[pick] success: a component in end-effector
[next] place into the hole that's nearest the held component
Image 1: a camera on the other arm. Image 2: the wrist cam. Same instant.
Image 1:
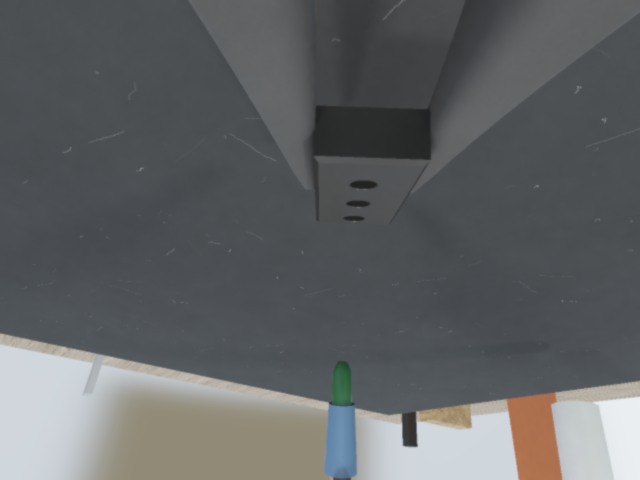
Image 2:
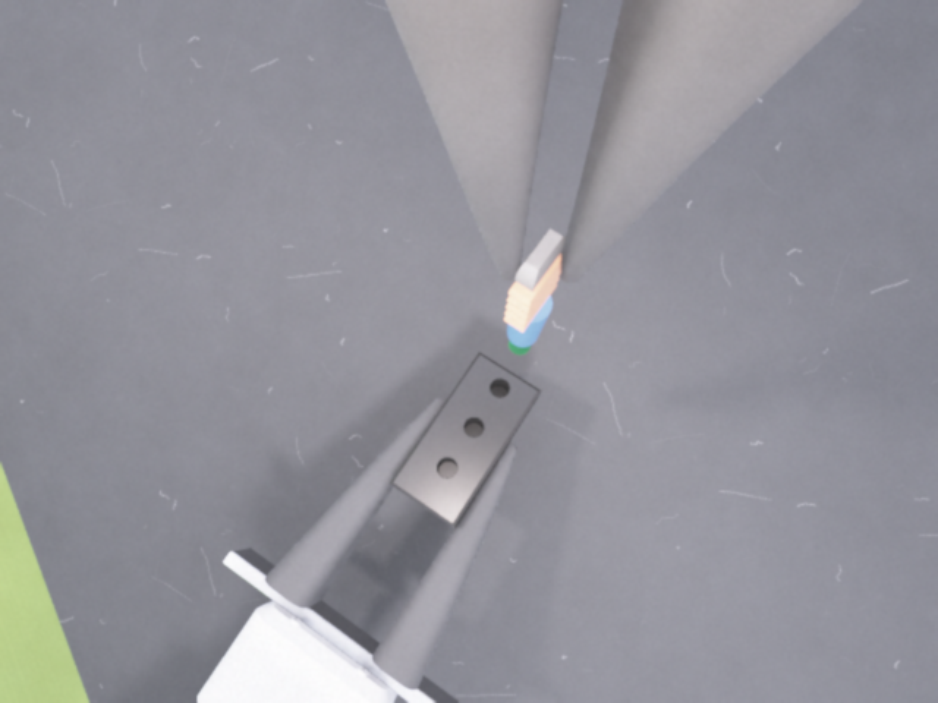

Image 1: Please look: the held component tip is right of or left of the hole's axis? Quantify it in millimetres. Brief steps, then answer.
Tip at [342, 362], hole at [354, 218]
Gap along the axis ≈ 59.4 mm
Pushed straight in, it lands at [346, 220]
Its miss has a component of 7.7 px left
Scale that way ≈ 2.33 px/mm
Offset = 7.7 / 2.33 = 3.3 mm
Answer: left, 3.3 mm
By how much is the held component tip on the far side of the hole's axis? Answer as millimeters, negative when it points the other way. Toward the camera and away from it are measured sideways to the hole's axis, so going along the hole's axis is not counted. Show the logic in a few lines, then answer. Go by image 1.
Image 1: tip at [342, 362], hole at [354, 218]
Image 2: tip at [518, 348], hole at [500, 387]
Let g be the gap along the axis, d the offset away from image 1's camera, and s the offset to the right in image 1
s ≈ -3.3 mm
In image 1 it looks 58.1 mm out along the axis: 0.97 g + 0.26 d = 58.1
In image 2 it looks 15.4 mm out along the axis: 0.23 g + 0.92 d + 0.31 s = 15.4
Solving: g = 59.1 mm, d = 3.1 mm
Answer: 3.1
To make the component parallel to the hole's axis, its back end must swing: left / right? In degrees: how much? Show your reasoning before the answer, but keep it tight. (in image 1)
Tip at [342, 362]
30 mm back along its center line: [341, 440]
If it were straight, that would be at [340, 441]
The difference has a component of 0.7 px right
At about 2.56 px/mm, that's 0.7 / 2.56 = 0.3 mm
Its back end leans asin(0.3 / 30) = 1° that way, so its tip points left
Answer: left, 1°
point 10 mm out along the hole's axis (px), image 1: [353, 241]
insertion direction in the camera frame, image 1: [0.04, -0.98, 0.21]
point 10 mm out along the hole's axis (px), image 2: [501, 382]
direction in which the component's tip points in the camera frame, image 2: [-0.01, 0.33, 0.95]
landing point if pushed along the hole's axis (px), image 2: [509, 386]
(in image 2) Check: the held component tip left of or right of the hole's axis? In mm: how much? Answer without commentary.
right, 4.2 mm
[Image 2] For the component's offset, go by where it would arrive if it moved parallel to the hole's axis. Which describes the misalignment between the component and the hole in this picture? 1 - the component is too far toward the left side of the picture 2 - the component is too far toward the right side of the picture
2
